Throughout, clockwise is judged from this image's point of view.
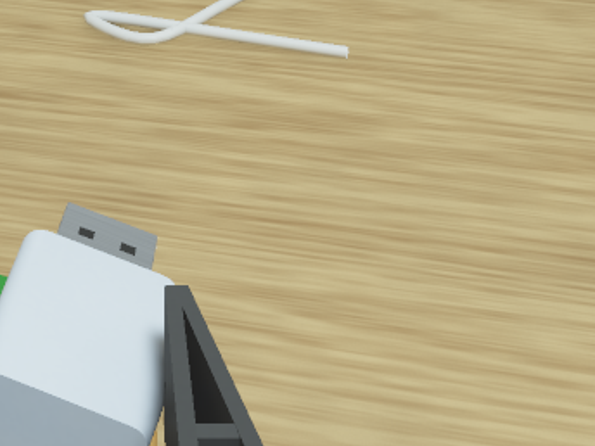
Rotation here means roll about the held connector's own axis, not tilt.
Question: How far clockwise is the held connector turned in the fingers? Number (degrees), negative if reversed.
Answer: 18.6
